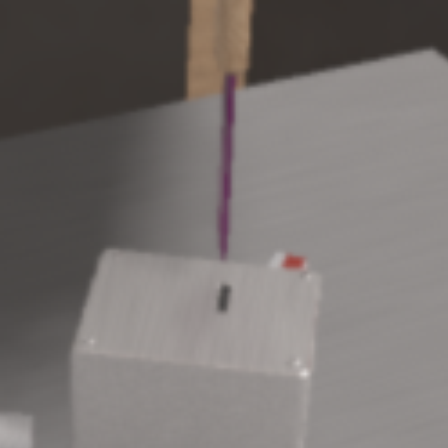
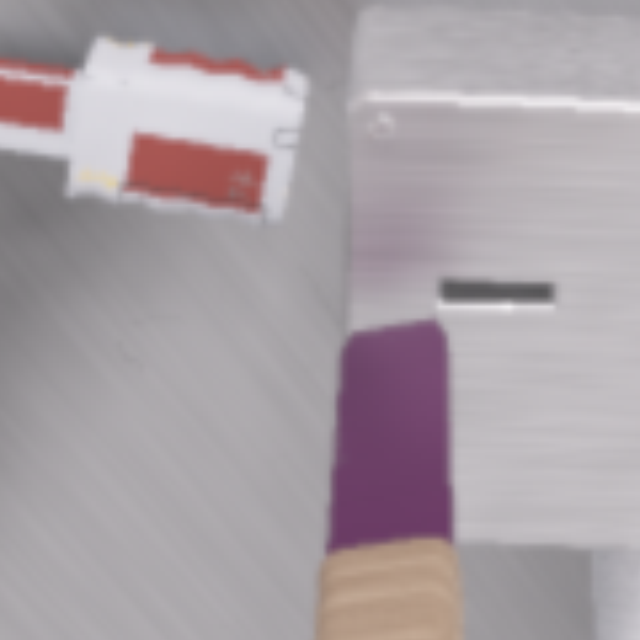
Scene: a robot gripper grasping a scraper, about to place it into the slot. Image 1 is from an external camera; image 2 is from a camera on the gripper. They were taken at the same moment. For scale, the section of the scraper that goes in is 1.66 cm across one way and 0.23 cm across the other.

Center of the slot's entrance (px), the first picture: (223, 297)
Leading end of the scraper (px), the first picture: (221, 252)
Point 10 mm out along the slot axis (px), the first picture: (224, 274)
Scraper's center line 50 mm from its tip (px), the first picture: (227, 129)
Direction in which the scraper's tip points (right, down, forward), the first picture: [-0.04, 0.87, 0.50]
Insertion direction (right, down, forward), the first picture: [-0.05, 0.86, 0.50]
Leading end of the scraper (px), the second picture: (395, 327)
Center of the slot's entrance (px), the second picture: (497, 294)
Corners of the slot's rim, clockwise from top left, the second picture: (440, 280), (555, 284), (553, 307), (439, 303)
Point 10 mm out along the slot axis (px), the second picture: (500, 318)
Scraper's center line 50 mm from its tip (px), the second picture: (392, 477)
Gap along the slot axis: 8.5 mm
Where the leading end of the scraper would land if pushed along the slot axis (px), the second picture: (395, 307)
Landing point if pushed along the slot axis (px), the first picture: (220, 272)
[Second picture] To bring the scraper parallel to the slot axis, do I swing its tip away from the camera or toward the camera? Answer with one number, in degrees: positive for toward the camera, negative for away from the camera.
-1
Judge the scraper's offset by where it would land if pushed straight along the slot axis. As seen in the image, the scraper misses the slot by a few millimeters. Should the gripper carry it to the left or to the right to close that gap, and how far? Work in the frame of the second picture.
To the right, 16.6 mm
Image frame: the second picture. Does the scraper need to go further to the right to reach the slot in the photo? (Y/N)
Y
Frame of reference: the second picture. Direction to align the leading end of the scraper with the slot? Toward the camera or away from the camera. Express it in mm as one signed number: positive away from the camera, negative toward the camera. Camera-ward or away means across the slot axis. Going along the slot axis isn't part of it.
-1.5
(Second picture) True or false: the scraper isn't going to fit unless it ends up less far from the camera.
True
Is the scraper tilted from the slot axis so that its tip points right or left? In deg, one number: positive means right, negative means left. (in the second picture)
0
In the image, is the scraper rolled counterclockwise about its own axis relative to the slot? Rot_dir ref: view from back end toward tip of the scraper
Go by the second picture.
Yes
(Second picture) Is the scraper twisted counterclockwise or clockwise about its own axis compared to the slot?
Counterclockwise
